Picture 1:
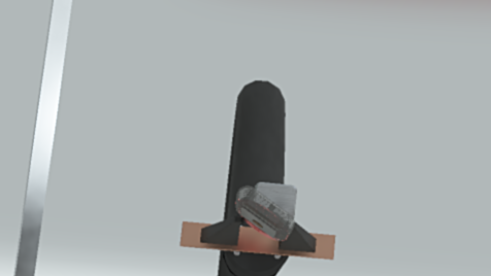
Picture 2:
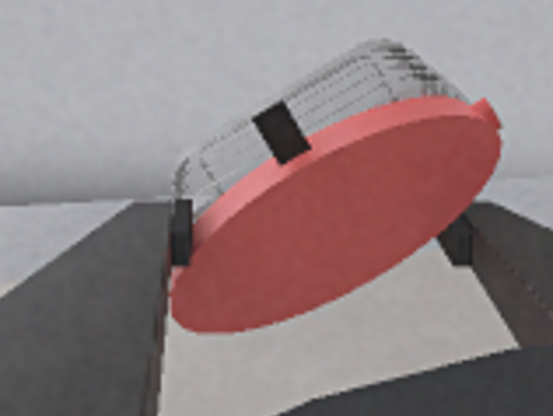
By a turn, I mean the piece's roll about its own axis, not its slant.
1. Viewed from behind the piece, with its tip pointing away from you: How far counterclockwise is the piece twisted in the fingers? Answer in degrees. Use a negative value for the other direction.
30.8
